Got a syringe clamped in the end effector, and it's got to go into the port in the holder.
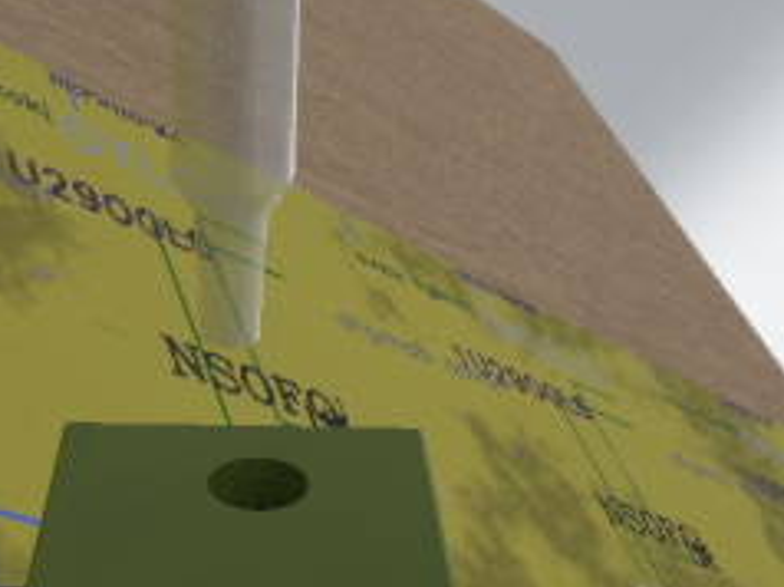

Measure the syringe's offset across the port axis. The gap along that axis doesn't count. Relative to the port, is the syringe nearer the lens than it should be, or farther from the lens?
Nearer
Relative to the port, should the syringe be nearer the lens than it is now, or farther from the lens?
Farther
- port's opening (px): (258, 483)
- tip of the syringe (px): (229, 336)
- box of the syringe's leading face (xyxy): [200, 323, 258, 348]
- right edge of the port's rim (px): (308, 484)
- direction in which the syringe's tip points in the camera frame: [-0.02, 0.89, 0.45]
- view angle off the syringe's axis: 65 degrees
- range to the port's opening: 12.6 cm
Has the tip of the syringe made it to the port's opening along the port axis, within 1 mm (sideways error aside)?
no
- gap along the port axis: 15 mm
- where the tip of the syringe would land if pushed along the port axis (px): (227, 497)
